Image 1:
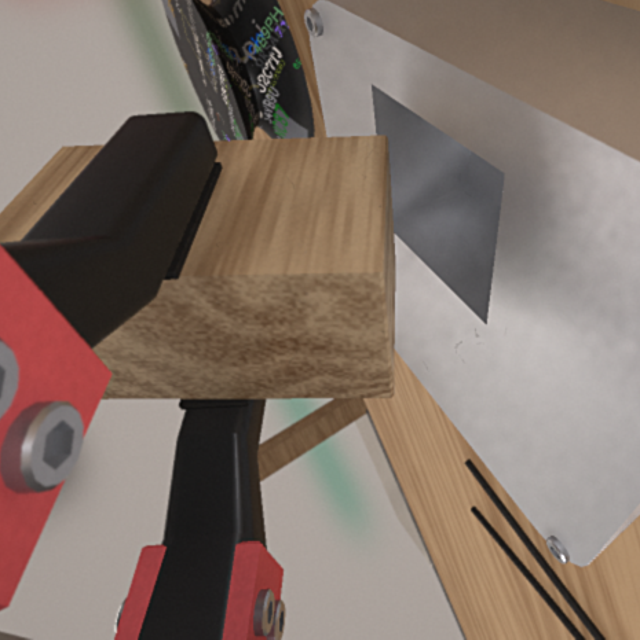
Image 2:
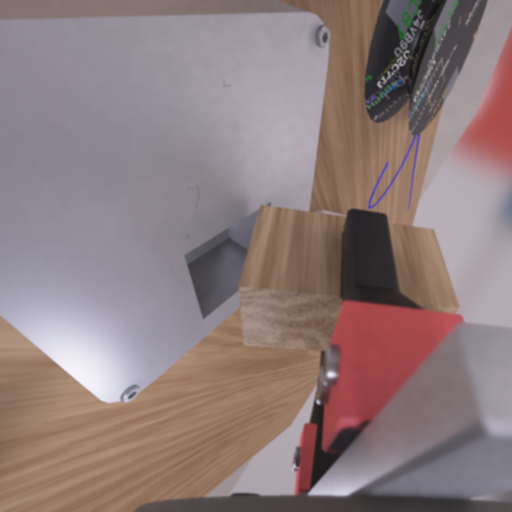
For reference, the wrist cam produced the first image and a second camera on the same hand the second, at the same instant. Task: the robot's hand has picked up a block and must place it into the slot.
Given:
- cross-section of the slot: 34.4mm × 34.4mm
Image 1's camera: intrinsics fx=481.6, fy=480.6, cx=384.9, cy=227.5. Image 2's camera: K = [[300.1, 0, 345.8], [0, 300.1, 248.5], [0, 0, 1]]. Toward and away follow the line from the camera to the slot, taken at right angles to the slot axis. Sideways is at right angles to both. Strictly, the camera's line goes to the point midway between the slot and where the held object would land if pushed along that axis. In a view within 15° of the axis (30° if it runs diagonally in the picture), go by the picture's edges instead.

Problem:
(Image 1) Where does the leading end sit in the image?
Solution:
(391, 265)

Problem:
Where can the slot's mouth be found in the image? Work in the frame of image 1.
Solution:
(429, 205)

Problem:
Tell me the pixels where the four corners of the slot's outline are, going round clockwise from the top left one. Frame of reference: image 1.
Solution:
(371, 83), (504, 173), (486, 325), (385, 223)

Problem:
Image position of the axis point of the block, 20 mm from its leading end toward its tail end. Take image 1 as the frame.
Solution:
(278, 267)

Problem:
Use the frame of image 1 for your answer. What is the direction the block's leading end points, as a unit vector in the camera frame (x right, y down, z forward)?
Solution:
[1.00, -0.02, -0.06]

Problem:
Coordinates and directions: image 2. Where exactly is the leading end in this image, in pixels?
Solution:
(251, 275)

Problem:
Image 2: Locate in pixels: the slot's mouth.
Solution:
(236, 261)

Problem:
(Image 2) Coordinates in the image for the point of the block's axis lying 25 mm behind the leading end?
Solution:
(327, 283)

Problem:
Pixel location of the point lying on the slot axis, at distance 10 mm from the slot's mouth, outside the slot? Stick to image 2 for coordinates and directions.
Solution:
(257, 275)

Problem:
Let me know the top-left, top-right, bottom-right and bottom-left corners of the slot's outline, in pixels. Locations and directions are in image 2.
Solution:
(184, 255), (270, 201), (270, 264), (203, 319)

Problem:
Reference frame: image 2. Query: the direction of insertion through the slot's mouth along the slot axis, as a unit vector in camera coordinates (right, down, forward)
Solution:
[-0.83, -0.50, 0.26]

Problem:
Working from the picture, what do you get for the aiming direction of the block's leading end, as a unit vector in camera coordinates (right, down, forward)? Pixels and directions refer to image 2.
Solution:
[-0.98, -0.12, -0.16]

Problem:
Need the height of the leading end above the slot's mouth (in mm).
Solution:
11

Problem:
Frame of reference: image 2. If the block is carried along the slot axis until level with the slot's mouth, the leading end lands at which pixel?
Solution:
(226, 257)

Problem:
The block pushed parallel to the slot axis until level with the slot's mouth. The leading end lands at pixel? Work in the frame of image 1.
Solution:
(442, 237)

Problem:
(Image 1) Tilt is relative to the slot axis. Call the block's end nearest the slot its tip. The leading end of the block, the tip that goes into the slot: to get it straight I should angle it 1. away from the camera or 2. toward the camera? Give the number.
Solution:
1

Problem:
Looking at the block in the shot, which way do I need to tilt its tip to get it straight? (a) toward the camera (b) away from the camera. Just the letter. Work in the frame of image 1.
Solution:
b

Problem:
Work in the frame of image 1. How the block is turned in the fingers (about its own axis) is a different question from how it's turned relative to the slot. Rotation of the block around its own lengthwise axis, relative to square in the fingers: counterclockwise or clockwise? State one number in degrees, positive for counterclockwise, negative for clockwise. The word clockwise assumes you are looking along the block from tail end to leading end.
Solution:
0

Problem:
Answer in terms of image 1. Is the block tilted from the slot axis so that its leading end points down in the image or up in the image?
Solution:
Down

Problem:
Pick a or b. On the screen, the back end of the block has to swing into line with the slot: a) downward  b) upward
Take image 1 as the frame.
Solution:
a
